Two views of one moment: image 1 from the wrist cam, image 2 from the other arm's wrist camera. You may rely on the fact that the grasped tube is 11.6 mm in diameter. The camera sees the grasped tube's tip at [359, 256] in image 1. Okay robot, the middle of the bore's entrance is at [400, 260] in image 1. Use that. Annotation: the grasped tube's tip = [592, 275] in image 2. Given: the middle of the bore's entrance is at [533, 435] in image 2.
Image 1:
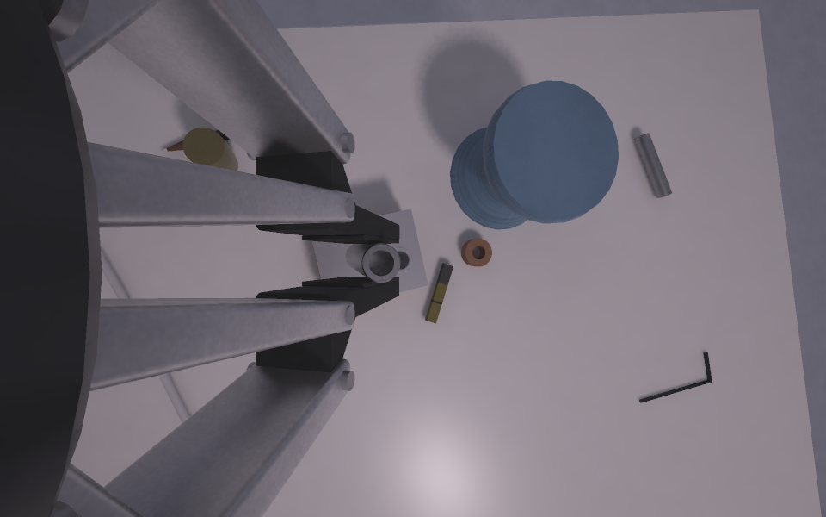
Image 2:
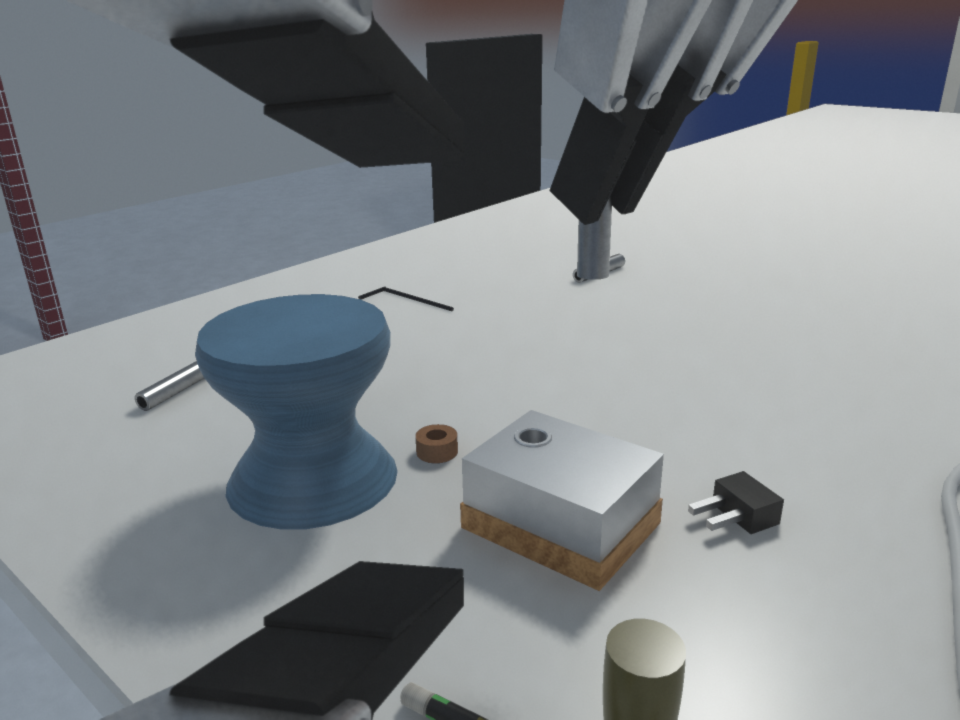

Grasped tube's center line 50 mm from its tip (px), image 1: [378, 262]
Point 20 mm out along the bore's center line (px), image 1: [406, 260]
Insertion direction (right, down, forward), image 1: [-0.20, 0.00, 0.98]
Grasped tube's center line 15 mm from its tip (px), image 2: [594, 234]
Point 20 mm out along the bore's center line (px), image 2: [533, 395]
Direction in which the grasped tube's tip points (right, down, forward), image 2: [0.02, 0.93, 0.37]
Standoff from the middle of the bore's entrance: 82.5 mm
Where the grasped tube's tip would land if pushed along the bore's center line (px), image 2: [584, 468]
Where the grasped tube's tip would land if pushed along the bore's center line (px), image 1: [349, 256]
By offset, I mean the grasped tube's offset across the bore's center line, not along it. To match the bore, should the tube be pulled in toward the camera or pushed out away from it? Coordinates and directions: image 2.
Pushed out
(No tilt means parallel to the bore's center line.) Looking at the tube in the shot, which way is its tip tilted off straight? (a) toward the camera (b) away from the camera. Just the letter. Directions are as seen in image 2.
a
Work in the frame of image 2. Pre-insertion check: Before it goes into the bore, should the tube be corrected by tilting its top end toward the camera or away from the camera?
Its top end should be tilted 3.4° toward the camera.
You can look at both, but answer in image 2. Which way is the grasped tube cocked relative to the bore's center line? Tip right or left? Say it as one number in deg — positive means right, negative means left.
+0.3
